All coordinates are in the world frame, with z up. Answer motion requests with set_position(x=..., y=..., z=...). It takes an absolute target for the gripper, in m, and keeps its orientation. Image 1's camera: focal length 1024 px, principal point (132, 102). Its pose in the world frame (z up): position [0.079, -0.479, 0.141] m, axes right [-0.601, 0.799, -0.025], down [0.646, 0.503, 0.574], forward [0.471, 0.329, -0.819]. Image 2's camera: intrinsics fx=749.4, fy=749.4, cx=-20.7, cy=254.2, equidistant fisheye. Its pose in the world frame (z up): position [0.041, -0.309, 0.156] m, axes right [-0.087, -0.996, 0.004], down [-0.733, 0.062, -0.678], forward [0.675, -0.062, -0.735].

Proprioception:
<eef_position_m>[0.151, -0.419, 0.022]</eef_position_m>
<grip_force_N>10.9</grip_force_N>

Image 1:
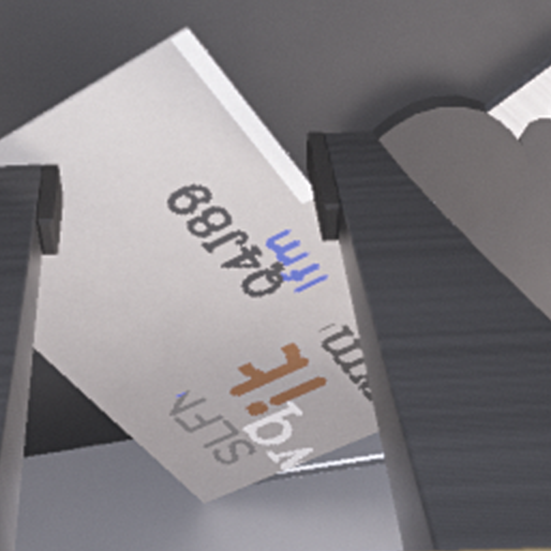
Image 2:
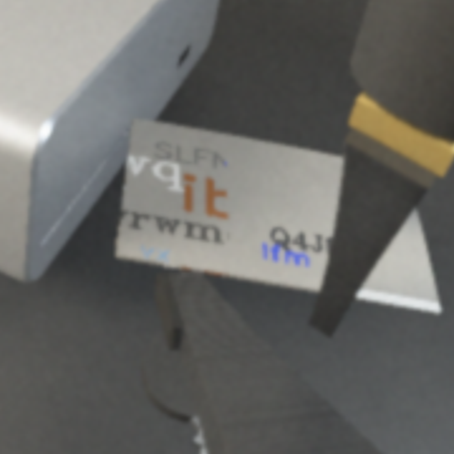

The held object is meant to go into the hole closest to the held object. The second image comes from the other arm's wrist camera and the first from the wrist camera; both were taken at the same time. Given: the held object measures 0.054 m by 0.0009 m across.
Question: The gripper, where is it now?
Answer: [0.151, -0.419, 0.022]
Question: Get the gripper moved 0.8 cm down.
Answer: set_position(x=0.151, y=-0.419, z=0.014)
